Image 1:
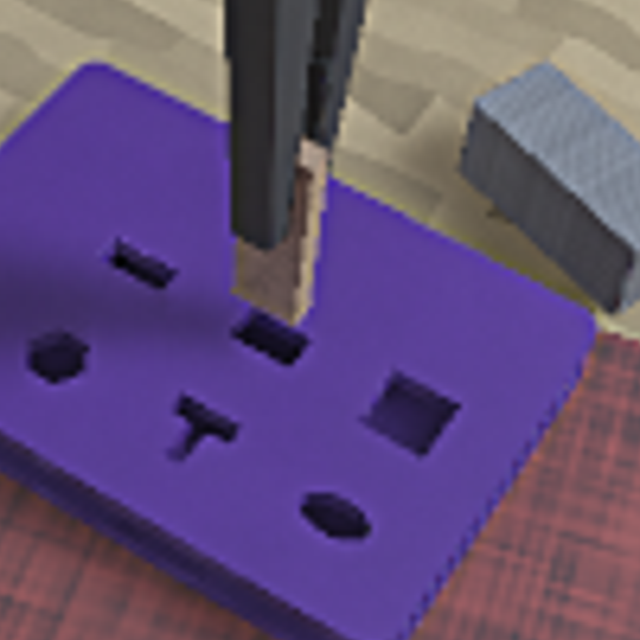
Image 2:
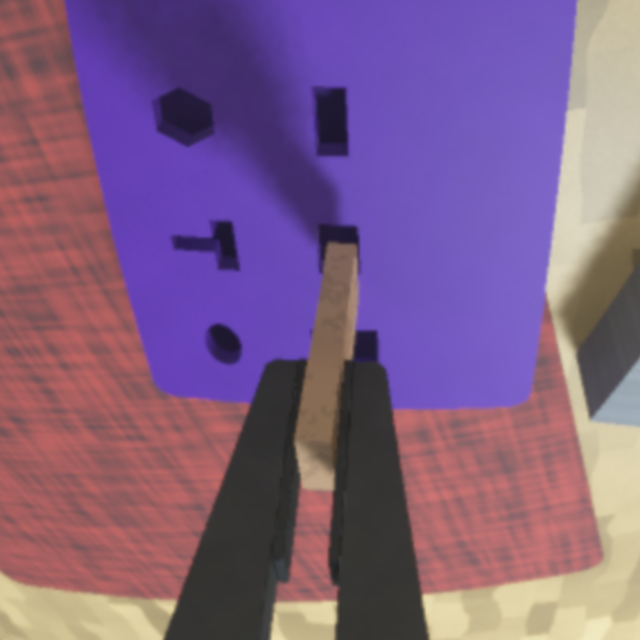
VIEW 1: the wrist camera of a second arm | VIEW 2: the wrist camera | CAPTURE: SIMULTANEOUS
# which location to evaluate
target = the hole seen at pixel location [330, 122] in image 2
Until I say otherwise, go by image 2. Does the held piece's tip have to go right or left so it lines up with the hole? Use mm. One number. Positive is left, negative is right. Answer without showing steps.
4.9
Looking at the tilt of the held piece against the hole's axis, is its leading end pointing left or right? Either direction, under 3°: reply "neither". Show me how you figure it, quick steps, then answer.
Leading end at (343, 271)
30 mm back along its center line: (323, 417)
If it were straight, that would be at (329, 417)
The difference has a component of 6.0 px left
At about 7.65 px/mm, that's 6.0 / 7.65 = 0.8 mm
Its tail end leans asin(0.8 / 30) = 2° that way, so its leading end points right
Final answer: neither
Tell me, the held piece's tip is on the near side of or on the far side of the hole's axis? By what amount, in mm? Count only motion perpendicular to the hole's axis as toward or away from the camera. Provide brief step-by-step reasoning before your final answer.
Image 2: leading end at (343, 271), hole at (330, 122)
Image 1: leading end at (270, 301), hole at (138, 264)
Let g be the gap along the axis, d the offset away from image 2's camera, and s the offset to the right in image 2
s ≈ 4.9 mm
In image 2 it looks 23.7 mm out along the axis: 0.54 g + 0.84 d - 0.03 s = 23.7
In image 1 it looks -5.1 mm out along the axis: 0.63 g - 0.51 d + 0.59 s = -5.1
Solving: g = 6.8 mm, d = 24.0 mm
Final answer: far side, 24.0 mm
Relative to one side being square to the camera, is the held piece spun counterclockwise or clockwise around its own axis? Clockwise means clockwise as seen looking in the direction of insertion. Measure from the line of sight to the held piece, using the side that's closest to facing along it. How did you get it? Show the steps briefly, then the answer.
Across its leading end, its midline runs from (330, 270) to (357, 271)
Square to the camera, that would run from (330, 269) to (357, 273)
So it's rolled about 8° counterclockwise
Final answer: counterclockwise
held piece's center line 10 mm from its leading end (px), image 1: (273, 263)
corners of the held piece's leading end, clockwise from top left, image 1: (246, 275), (308, 309), (294, 327), (231, 293)
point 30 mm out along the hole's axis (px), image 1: (142, 143)
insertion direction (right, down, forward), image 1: [-0.02, 0.60, 0.80]
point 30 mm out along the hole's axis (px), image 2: (309, 252)
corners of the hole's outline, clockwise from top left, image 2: (312, 86), (345, 87), (348, 156), (316, 156)
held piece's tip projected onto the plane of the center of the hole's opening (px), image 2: (346, 243)
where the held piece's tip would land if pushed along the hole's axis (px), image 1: (266, 326)
